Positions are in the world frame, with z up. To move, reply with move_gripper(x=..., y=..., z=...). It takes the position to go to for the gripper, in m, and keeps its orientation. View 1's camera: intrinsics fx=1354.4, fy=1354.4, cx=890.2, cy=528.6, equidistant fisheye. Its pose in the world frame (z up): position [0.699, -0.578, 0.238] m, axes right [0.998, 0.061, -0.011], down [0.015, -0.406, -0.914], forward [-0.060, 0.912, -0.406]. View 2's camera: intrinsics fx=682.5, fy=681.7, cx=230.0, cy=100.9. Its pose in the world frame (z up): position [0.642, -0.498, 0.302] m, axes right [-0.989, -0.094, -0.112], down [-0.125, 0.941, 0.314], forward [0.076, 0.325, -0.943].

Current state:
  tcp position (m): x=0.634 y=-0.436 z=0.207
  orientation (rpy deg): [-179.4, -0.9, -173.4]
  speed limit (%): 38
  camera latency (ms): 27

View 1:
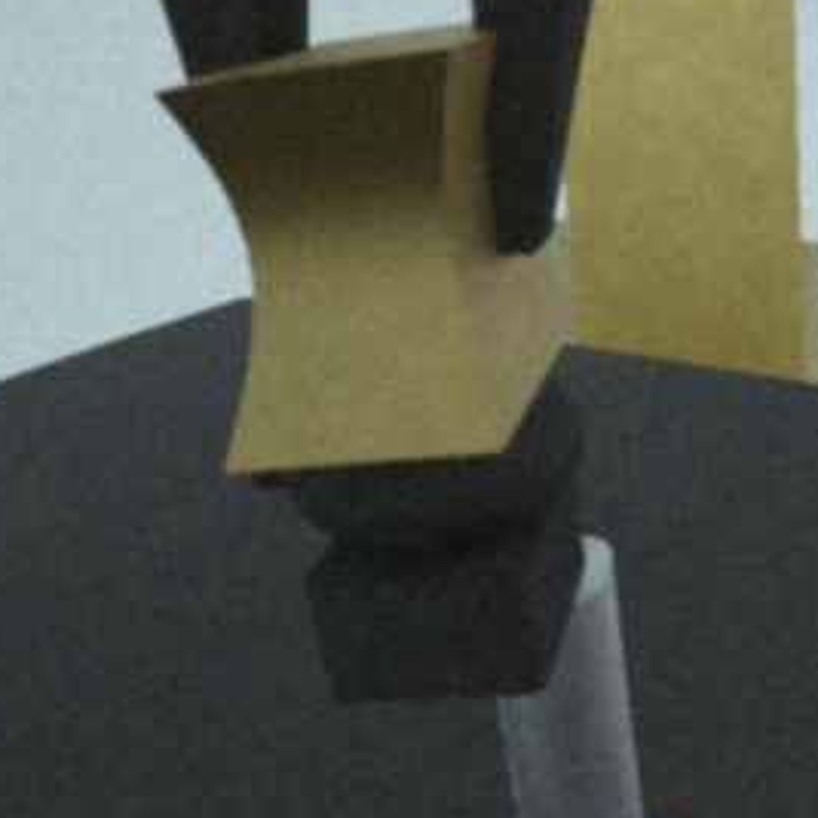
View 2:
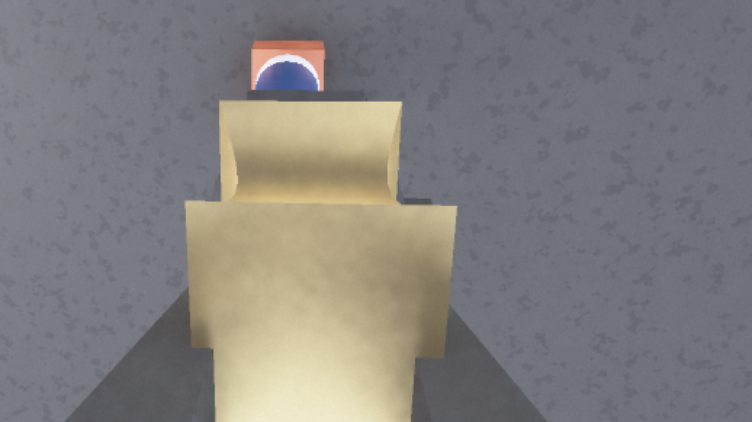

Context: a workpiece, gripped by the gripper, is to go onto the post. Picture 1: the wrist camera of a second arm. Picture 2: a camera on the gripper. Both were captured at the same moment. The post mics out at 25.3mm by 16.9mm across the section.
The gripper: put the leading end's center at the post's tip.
move_gripper(x=0.639, y=-0.417, z=0.206)
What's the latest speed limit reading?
38%
